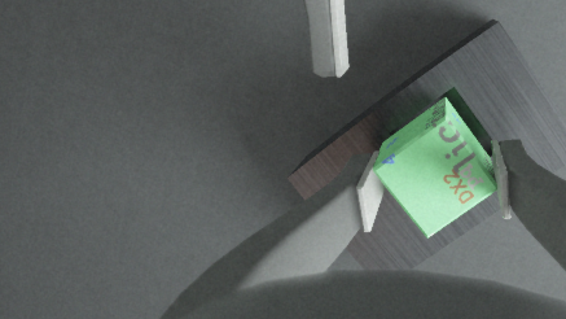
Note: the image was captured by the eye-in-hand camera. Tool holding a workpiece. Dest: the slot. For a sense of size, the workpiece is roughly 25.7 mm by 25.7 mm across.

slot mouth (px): (444, 142)
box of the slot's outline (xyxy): [388, 86, 500, 195]
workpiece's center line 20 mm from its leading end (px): (436, 166)
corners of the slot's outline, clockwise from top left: (388, 133), (454, 86), (500, 150), (436, 195)
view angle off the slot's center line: 14.1 degrees
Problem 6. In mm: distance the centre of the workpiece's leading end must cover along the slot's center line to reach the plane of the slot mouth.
Hard to tell from nearly end-on: roughly 0 to 5 mm. A side view would help.
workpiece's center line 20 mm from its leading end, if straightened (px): (435, 167)
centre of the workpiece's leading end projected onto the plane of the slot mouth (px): (437, 147)
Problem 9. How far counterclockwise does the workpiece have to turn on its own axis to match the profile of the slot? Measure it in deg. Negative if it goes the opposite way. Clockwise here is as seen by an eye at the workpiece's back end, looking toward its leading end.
0.0
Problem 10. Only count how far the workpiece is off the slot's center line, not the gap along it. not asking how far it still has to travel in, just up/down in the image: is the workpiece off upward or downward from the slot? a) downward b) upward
a
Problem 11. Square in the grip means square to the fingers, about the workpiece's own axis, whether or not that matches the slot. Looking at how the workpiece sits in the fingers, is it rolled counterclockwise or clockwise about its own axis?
counterclockwise
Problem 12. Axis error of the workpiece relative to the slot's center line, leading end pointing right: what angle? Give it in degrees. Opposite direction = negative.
-0.9
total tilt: 1.1 degrees
